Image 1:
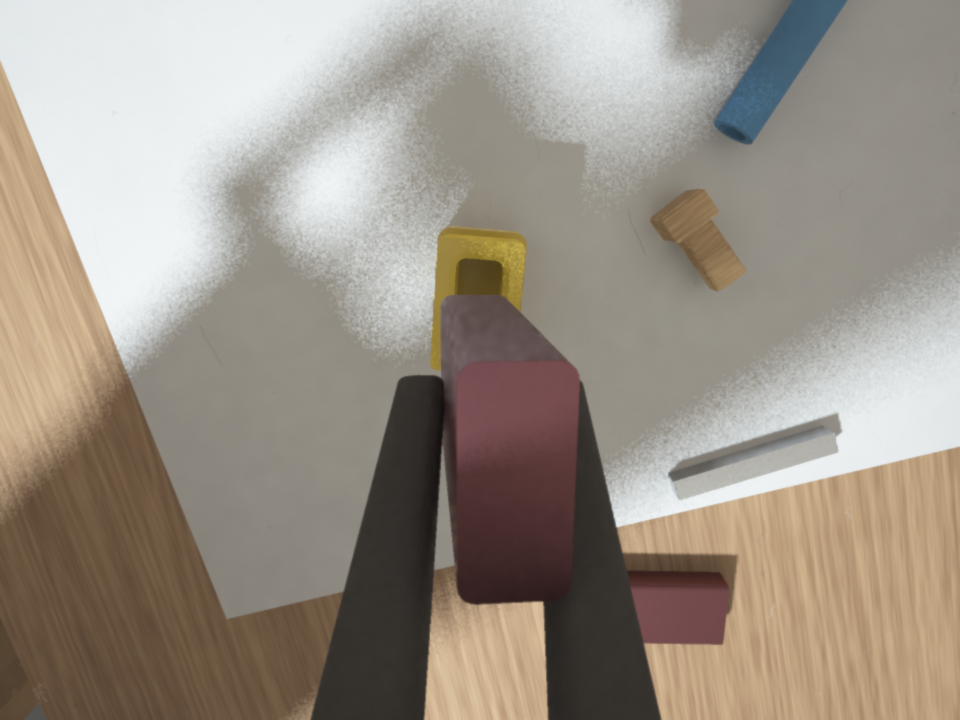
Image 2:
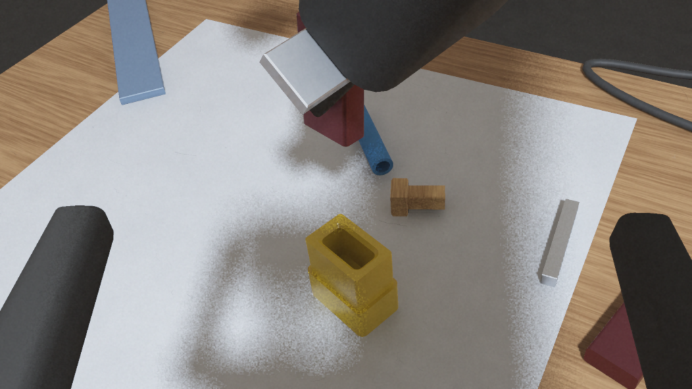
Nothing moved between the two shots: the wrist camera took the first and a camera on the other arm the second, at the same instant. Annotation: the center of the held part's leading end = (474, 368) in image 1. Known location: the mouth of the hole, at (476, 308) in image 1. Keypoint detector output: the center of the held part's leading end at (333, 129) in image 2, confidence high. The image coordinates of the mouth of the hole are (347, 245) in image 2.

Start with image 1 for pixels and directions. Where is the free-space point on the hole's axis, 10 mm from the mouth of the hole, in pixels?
(476, 313)
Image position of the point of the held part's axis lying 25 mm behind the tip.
(489, 410)
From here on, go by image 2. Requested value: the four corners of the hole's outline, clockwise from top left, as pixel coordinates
(319, 238), (339, 223), (377, 253), (356, 269)
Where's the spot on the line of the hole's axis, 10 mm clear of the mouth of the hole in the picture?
(346, 233)
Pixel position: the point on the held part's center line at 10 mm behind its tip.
(332, 109)
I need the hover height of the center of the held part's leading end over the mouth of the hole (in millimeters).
77.3
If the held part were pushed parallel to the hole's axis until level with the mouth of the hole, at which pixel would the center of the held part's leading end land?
(348, 244)
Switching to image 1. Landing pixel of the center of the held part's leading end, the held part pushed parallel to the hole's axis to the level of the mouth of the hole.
(480, 306)
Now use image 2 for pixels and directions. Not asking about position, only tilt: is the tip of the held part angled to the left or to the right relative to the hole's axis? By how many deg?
4° left
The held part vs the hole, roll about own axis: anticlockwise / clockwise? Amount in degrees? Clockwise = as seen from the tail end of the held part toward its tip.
4° anticlockwise
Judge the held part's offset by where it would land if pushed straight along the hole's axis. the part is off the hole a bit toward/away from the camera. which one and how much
away, 1.0 mm
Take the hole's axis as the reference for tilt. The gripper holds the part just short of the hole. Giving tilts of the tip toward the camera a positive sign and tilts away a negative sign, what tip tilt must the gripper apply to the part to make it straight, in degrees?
-4°
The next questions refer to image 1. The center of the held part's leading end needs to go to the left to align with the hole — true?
yes
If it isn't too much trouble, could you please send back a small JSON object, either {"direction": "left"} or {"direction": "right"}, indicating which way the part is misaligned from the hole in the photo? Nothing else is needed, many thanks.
{"direction": "right"}
